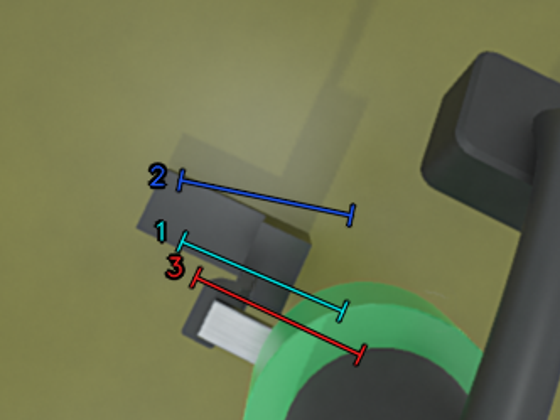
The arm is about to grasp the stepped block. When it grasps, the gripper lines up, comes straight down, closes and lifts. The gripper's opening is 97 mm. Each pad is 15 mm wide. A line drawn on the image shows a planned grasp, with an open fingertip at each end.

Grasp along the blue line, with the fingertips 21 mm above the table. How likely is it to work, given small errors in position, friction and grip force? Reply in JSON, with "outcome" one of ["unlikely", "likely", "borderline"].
{"outcome": "unlikely"}
